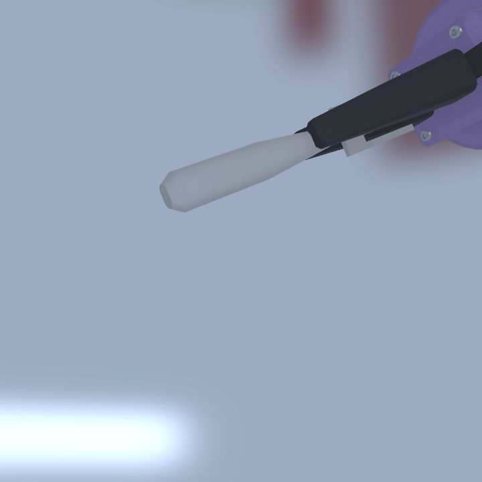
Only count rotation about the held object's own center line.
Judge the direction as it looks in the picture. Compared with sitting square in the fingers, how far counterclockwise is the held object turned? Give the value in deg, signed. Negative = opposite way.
-6.2
